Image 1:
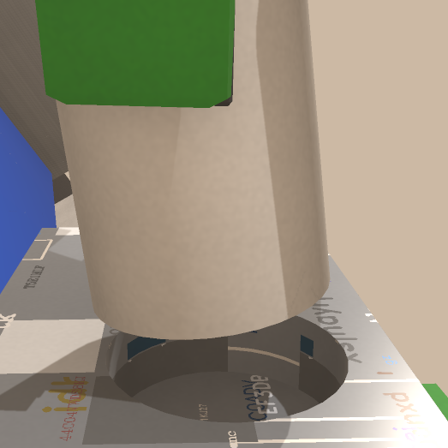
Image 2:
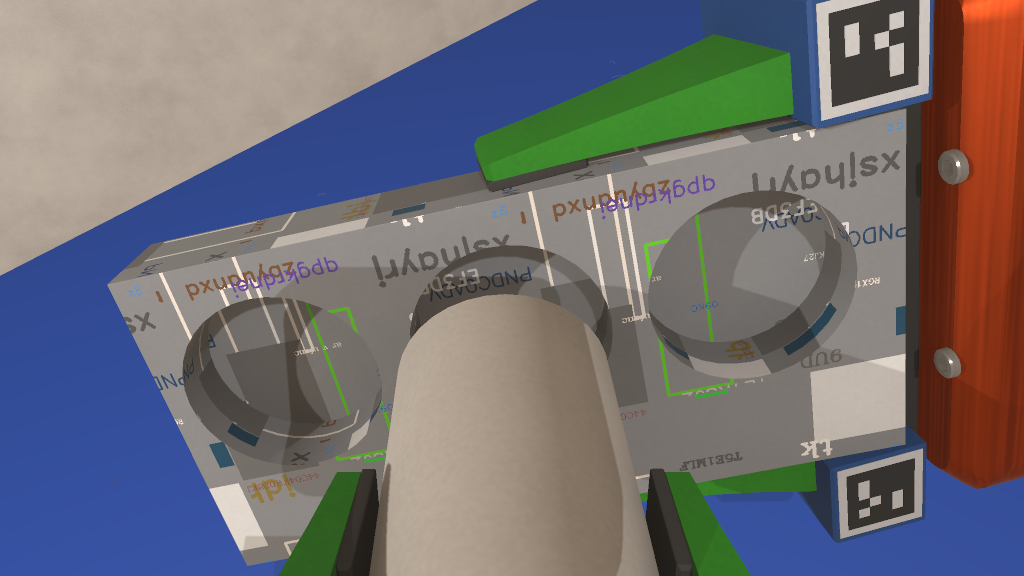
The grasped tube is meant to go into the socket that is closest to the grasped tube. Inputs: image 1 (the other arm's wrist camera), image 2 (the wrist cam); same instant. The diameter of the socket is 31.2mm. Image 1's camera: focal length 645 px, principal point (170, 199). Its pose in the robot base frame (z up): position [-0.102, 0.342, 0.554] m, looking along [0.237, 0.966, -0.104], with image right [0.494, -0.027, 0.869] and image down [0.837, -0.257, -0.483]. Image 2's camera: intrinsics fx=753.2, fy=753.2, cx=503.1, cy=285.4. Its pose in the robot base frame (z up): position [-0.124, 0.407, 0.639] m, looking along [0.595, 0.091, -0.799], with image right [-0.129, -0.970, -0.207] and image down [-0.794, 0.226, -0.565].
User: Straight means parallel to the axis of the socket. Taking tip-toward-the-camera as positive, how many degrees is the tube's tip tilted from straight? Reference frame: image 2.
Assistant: 7 degrees
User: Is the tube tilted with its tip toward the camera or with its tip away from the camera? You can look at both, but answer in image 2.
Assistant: It's tilted 7° with its tip toward the camera.
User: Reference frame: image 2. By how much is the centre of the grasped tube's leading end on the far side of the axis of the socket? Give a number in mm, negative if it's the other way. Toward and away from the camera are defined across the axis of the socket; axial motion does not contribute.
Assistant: 2.3
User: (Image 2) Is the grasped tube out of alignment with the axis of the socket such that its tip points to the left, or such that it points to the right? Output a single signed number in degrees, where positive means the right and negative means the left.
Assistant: -1
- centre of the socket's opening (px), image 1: (225, 352)
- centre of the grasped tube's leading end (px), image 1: (209, 283)
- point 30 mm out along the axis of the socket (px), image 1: (226, 123)
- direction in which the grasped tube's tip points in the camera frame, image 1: [0.14, 0.96, 0.25]
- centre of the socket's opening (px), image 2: (511, 339)
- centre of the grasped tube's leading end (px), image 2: (503, 383)
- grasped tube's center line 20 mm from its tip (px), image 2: (508, 488)
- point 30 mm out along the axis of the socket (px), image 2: (517, 463)
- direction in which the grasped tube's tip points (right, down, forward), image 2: [-0.03, -0.53, 0.85]
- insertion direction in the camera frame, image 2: [-0.01, -0.43, 0.90]
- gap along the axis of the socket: 8.9 mm
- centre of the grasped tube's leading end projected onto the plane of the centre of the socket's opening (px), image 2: (503, 352)
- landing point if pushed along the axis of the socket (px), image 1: (209, 345)
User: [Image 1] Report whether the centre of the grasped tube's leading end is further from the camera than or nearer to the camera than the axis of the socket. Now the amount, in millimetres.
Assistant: 1.6 mm further
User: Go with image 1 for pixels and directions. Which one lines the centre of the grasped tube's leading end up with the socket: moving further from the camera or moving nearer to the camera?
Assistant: nearer
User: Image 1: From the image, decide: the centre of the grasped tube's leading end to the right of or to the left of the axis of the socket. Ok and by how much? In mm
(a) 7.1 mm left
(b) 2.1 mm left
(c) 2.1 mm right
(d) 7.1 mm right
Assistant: b
